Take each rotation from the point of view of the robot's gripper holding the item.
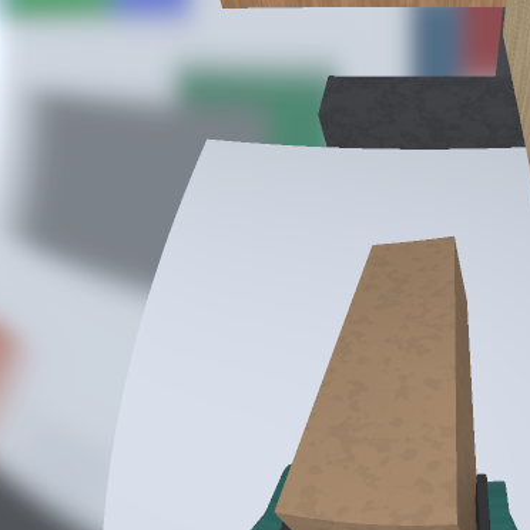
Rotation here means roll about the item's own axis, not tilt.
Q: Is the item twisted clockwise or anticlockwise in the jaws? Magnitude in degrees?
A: anticlockwise, 9 degrees
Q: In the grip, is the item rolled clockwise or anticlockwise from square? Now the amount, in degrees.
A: anticlockwise, 9 degrees
